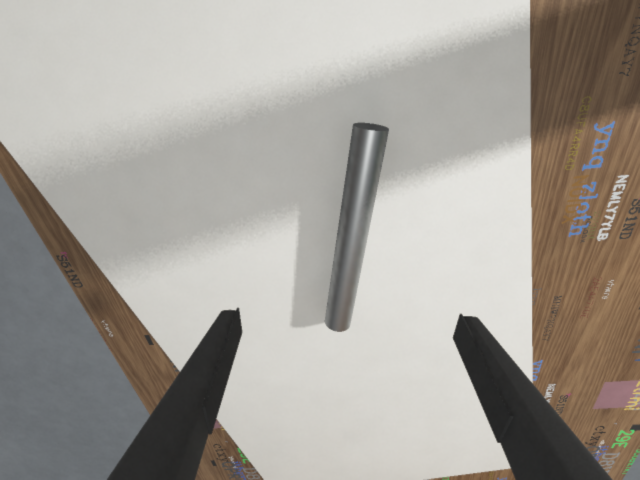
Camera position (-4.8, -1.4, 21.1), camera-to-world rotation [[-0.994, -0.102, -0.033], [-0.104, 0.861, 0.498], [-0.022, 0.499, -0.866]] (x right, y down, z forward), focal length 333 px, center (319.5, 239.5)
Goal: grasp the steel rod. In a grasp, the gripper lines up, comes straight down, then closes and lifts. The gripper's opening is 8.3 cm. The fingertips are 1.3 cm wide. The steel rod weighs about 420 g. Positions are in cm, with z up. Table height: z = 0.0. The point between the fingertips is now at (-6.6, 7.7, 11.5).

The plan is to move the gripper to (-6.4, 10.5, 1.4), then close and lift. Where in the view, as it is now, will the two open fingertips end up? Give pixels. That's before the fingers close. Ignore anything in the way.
(271, 247) and (391, 249)

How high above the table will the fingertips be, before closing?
1.4 cm

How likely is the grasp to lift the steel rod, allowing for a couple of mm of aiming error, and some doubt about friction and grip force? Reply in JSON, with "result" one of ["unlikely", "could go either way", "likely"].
{"result": "could go either way"}
